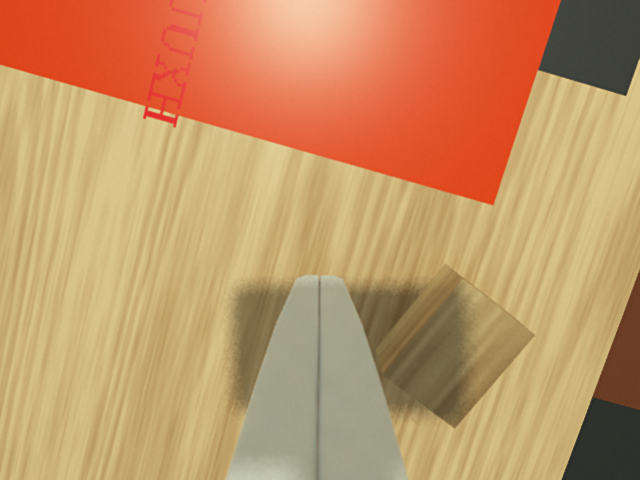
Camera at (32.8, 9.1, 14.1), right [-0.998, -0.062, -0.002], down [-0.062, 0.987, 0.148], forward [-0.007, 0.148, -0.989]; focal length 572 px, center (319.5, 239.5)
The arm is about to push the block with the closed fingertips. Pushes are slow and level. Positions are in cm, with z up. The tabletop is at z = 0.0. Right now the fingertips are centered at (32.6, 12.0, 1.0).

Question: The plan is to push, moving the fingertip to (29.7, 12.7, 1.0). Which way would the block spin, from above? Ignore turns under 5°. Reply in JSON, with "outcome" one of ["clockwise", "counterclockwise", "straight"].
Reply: {"outcome": "clockwise"}

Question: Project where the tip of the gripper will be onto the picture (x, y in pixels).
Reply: (438, 316)

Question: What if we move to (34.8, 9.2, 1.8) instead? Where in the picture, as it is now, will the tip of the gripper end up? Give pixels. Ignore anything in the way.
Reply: (224, 154)
